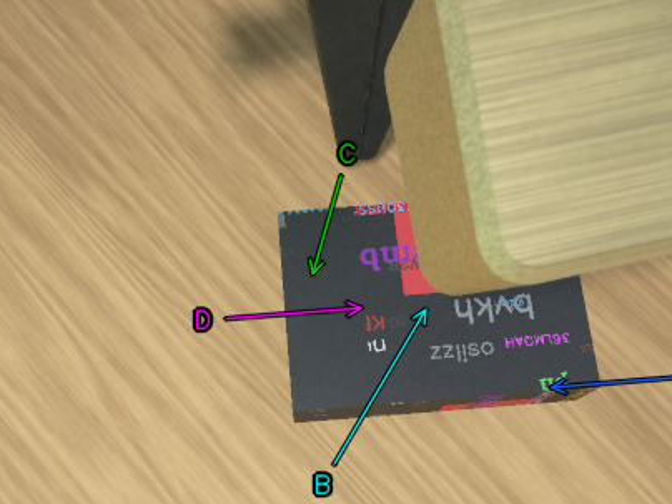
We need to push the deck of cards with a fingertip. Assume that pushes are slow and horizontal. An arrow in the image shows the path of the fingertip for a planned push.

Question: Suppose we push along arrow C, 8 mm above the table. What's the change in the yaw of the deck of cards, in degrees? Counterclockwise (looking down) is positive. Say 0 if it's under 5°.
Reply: 20

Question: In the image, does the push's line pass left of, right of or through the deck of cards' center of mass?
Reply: Left of it

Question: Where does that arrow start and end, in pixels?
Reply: From (341, 175) to (312, 273)
